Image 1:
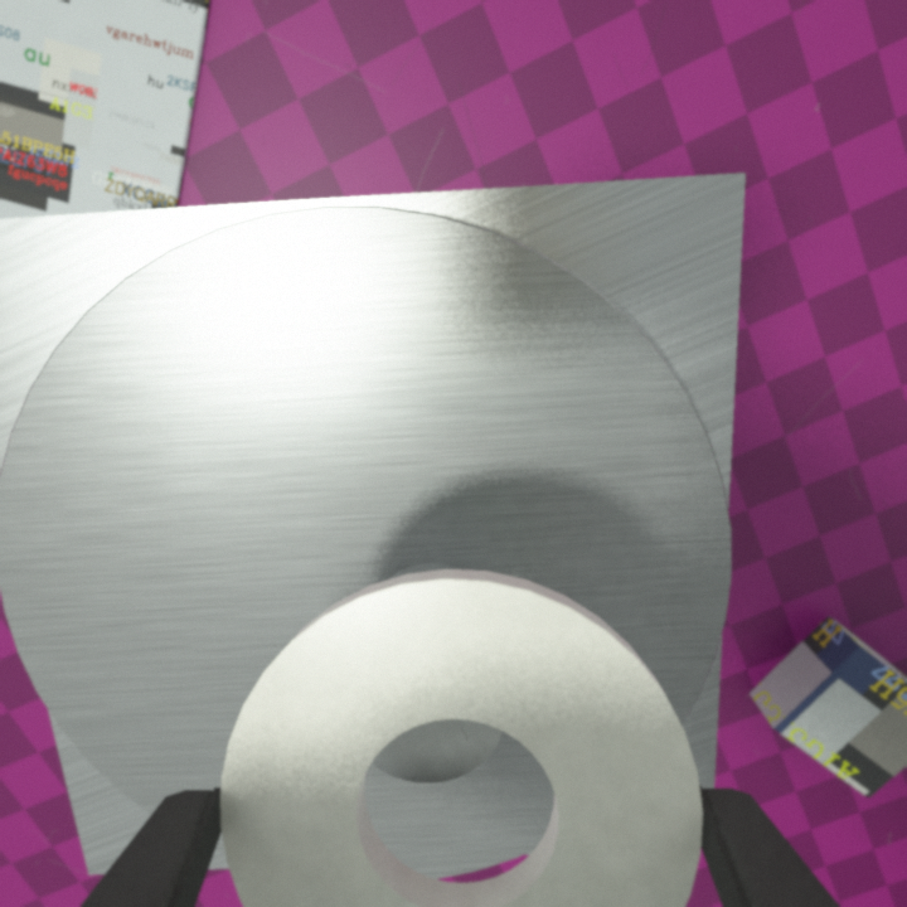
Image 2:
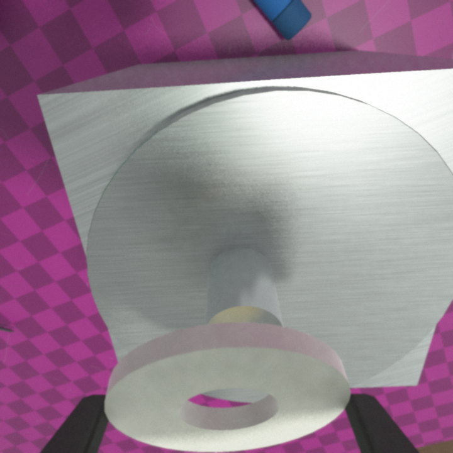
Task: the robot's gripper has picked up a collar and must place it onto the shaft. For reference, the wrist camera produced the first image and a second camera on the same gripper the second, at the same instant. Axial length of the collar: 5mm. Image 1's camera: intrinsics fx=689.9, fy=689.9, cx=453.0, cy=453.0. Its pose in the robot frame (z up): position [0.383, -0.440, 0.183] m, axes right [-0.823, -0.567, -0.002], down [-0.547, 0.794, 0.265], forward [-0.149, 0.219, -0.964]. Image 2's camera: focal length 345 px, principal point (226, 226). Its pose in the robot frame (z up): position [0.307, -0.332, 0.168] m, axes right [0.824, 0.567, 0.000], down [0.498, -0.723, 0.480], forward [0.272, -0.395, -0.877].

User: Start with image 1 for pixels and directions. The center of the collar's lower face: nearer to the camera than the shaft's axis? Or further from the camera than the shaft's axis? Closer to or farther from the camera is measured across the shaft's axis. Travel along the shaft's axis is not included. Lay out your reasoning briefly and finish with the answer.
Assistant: Image 1: leading end at (458, 791), shaft at (426, 717)
Image 2: leading end at (227, 387), shaft at (244, 336)
Let g be the gap along the axis, d the offset away from image 1's camera, and s the offset to the right in image 1
s ≈ 4.4 mm
In image 1 it looks 8.0 mm out along the axis: 0.59 g + 0.8 d - 0.03 s = 8.0
In image 2 it looks 11.2 mm out along the axis: 0.73 g - 0.69 d - 0.07 s = 11.2
Solving: g = 15.0 mm, d = -0.9 mm
=> Nearer

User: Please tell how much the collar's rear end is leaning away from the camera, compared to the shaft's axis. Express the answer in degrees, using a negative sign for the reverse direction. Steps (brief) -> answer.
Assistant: If it were straight, the collar would be seen about 42° from end-on
It's seen about 30° from end-on
Its rear end leans 42 - 30 = 12° nearer to the camera, so its leading end points further from the camera
=> -12

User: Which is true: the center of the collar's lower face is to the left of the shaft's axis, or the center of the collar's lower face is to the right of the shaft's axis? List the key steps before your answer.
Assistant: Leading end at (458, 791), shaft at (426, 717)
Gap along the axis ≈ 14.9 mm
Pushed straight on, it lands at (458, 712)
Its miss has a component of 31.8 px to the right
Scale that way ≈ 7.19 px/mm
Offset = 31.8 / 7.19 = 4.4 mm
=> Right

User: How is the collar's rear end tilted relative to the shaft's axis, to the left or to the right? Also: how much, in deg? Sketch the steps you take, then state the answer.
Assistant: Leading end at (458, 791)
10 mm back along its center line: (454, 844)
If it were straight, that would be at (459, 862)
The difference has a component of 5.8 px to the left
At about 9.62 px/mm, that's 5.8 / 9.62 = 0.6 mm
Its rear end leans asin(0.6 / 10) = 3° that way, so its leading end points to the right
=> Left, 3°
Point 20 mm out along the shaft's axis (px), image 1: (419, 831)
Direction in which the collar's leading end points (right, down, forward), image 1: [0.06, -0.06, 1.00]
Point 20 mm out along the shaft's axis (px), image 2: (248, 406)
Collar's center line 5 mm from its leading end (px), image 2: (229, 410)
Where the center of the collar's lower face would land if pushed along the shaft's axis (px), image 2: (227, 338)

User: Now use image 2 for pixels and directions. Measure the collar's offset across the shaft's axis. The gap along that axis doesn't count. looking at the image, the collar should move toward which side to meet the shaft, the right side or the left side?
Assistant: the right side

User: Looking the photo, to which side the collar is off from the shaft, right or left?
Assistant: Left
